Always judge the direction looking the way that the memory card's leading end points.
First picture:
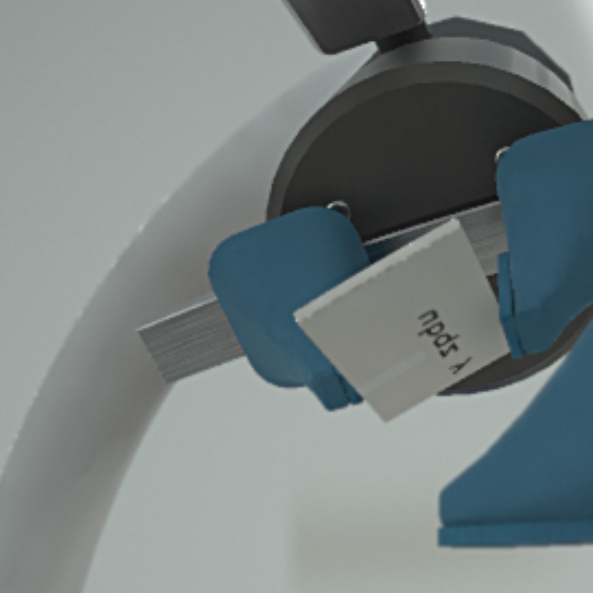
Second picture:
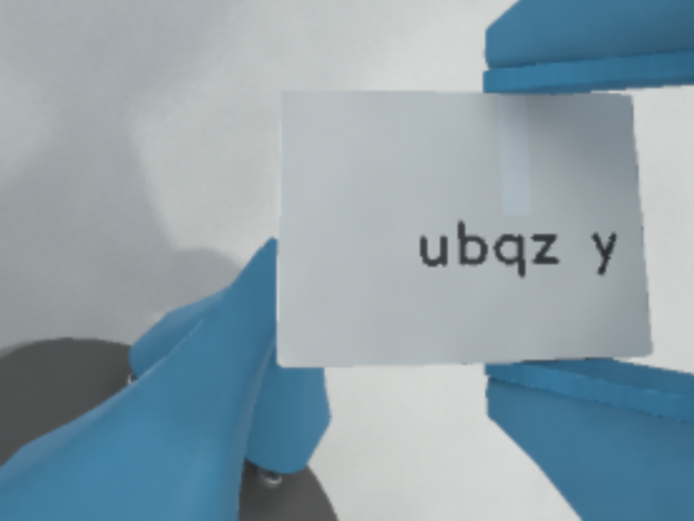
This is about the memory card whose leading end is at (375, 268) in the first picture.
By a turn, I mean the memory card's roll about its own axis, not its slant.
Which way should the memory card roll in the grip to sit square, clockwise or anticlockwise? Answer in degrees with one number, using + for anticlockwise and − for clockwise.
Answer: 17
